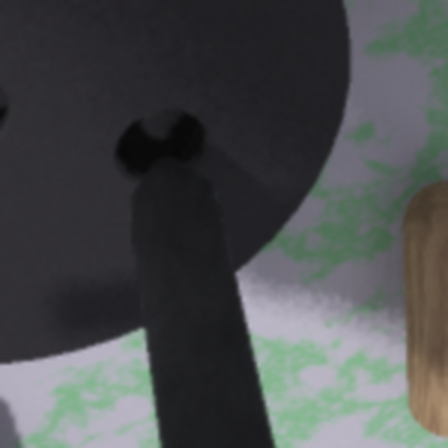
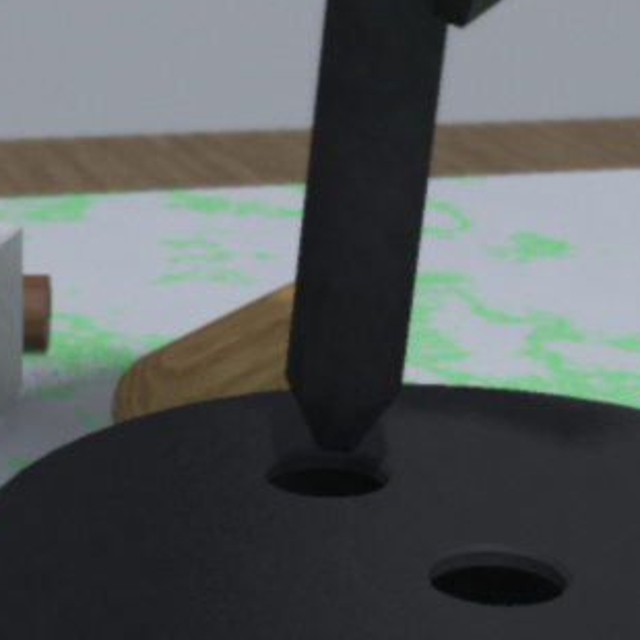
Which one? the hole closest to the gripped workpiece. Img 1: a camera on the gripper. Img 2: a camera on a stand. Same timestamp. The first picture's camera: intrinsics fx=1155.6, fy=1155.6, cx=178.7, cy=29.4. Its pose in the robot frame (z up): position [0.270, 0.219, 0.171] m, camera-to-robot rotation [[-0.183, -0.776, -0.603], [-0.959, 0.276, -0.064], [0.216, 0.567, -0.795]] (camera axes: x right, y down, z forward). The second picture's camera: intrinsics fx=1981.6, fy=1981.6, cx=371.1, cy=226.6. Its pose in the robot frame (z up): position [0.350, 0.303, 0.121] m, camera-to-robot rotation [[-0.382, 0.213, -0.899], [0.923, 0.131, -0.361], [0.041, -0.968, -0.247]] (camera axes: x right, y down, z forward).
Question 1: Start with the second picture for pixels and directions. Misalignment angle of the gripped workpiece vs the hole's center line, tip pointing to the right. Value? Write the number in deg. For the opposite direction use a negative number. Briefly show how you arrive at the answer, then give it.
Tip at [335, 445]
50 mm back along its center line: [383, 43]
If it were straight, that would be at [351, 37]
The difference has a component of 32.1 px to the right
At about 8.69 px/mm, that's 32.1 / 8.69 = 3.7 mm
Its rear end leans asin(3.7 / 50) = 4° that way, so its tip points to the left
So: -4

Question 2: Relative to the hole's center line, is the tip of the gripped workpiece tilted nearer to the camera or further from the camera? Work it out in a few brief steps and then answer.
Tip at [335, 445]
50 mm back along its center line: [383, 43]
If it were straight, that would be at [351, 37]
The difference has a component of 2.9 px nearer to the camera
At about 1.36 px/mm, that's 2.9 / 1.36 = 2.1 mm
Its rear end leans asin(2.1 / 50) = 2° that way, so its tip points further from the camera
So: Further

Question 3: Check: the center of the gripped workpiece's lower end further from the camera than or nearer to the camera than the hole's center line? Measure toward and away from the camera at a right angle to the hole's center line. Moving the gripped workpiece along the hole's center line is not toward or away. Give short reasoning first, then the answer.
The second picture: tip at [335, 445], hole at [327, 472]
The first picture: tip at [166, 168], hole at [163, 148]
Let g be the gap along the axis, d the offset away from the second picture's camera, and s the offset to the right in the second picture
s ≈ 0.9 mm
In the second picture it looks 3.3 mm out along the axis: 0.93 g + 0.36 d = 3.3
In the first picture it looks 3.2 mm out along the axis: 0.68 g + 0.69 d + 0.26 s = 3.2
Solving: g = 3.0 mm, d = 1.3 mm
So: Further

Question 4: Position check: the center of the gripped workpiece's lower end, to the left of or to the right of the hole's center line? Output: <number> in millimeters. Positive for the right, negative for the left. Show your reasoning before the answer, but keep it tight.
Tip at [335, 445], hole at [327, 472]
Gap along the axis ≈ 3.1 mm
Pushed straight in, it lands at [334, 468]
Its miss has a component of 7.6 px to the right
Scale that way ≈ 8.21 px/mm
Offset = 7.6 / 8.21 = 0.9 mm
So: 0.9
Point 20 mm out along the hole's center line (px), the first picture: [190, 236]
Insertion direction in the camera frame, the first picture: [-0.22, -0.57, 0.80]
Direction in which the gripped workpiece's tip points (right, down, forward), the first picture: [-0.13, -0.58, 0.80]
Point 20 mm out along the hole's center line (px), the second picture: [332, 314]
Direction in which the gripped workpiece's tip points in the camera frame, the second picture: [-0.11, 0.95, 0.29]
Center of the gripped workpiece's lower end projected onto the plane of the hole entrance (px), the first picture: [162, 155]
